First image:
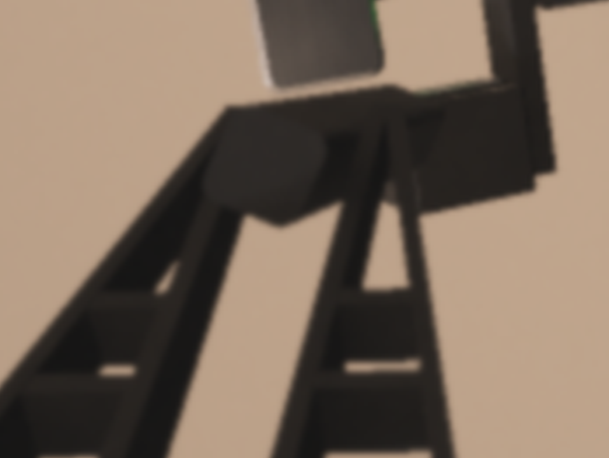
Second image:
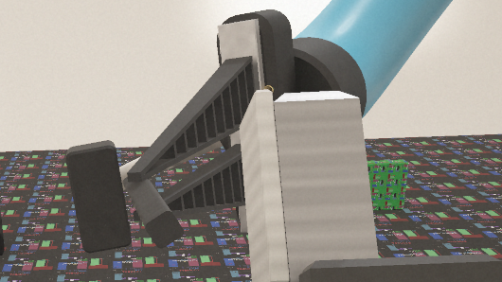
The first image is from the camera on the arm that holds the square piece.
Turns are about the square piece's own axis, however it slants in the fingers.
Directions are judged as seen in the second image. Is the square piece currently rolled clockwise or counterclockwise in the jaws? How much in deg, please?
counterclockwise, 24.1°
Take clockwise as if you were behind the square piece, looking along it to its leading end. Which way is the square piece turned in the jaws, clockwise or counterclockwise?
clockwise
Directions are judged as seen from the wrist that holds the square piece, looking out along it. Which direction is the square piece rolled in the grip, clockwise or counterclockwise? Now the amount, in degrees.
clockwise, 24.1°
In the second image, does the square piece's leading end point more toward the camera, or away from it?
toward
